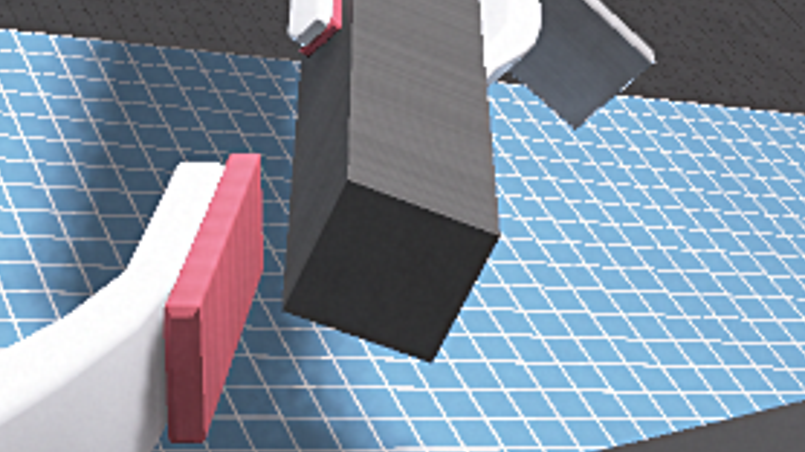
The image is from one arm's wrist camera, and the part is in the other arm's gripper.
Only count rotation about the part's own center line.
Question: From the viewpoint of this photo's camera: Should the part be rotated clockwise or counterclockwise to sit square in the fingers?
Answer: clockwise

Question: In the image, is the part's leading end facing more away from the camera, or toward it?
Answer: toward

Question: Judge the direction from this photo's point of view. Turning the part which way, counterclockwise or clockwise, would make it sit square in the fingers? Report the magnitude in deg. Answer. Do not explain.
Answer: 21° clockwise

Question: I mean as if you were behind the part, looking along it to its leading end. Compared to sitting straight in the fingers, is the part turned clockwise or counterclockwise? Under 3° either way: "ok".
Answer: clockwise
